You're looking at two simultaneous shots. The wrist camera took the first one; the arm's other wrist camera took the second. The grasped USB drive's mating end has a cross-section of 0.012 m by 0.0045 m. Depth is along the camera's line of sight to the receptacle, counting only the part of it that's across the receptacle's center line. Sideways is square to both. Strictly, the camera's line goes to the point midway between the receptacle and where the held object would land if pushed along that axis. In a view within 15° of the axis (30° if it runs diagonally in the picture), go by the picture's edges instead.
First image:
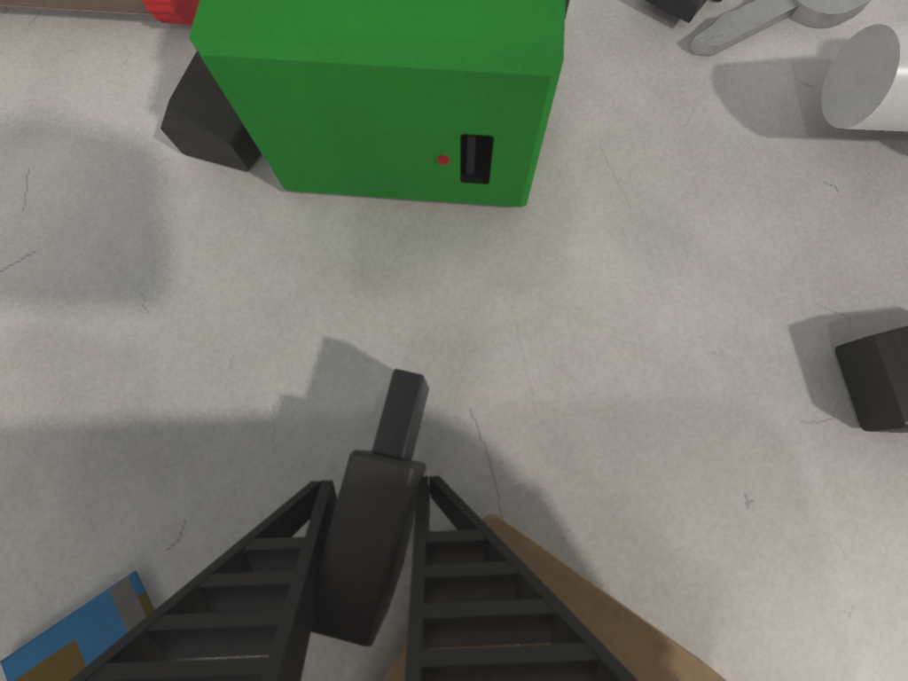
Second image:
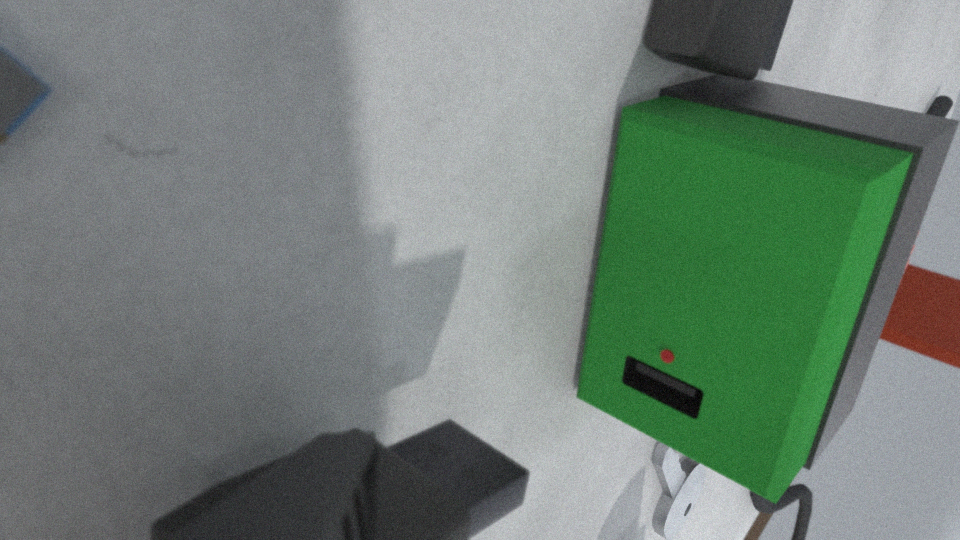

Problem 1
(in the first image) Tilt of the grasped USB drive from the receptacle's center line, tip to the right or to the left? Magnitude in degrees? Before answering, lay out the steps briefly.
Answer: Tip at (413, 378)
30 mm back along its center line: (359, 588)
If it were straight, that would be at (389, 594)
The difference has a component of 30.8 px to the left
At about 7.33 px/mm, that's 30.8 / 7.33 = 4.2 mm
Its rear end leans asin(4.2 / 30) = 8° that way, so its tip points to the right
Answer: 8 degrees right
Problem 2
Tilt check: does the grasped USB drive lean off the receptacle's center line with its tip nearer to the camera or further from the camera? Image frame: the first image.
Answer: Nearer
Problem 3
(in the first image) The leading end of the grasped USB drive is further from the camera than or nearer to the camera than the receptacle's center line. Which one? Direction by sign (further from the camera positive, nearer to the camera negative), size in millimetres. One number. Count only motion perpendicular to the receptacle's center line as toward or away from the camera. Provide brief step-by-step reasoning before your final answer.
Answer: The first image: tip at (413, 378), receptacle at (475, 161)
The second image: tip at (485, 459), receptacle at (661, 386)
Let g be the gap along the axis, d the offset away from the first image's camera, and s the offset to the right in the first image
s ≈ -6.5 mm
In the first image it looks 31.6 mm out along the axis: 0.8 g + 0.59 d + 0.03 s = 31.6
In the second image it looks -6.0 mm across the axis (down is positive): -0.9 d + 0.43 s = -6.0
Solving: g = 37.1 mm, d = 3.6 mm
Answer: 3.6
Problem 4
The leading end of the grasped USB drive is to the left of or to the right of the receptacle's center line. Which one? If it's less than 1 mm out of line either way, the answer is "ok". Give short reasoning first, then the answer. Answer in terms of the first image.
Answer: Tip at (413, 378), receptacle at (475, 161)
Gap along the axis ≈ 36.9 mm
Pushed straight in, it lands at (436, 169)
Its miss has a component of 38.4 px to the left
Scale that way ≈ 5.87 px/mm
Offset = 38.4 / 5.87 = 6.5 mm
Answer: Left
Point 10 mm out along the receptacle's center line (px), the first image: (471, 214)
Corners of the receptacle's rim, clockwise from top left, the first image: (460, 133), (494, 135), (489, 184), (460, 182)
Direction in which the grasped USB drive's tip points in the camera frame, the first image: [0.23, -0.95, 0.23]
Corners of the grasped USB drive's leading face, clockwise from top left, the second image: (450, 417), (531, 470), (523, 505), (444, 450)
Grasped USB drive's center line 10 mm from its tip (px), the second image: (420, 494)
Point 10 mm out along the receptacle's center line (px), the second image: (625, 416)
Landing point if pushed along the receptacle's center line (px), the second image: (650, 339)
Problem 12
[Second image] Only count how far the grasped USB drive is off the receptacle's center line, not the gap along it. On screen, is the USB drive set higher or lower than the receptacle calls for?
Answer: higher
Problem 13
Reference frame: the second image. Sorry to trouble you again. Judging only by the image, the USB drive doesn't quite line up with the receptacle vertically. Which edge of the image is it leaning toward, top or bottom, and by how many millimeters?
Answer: Top, 6.2 mm
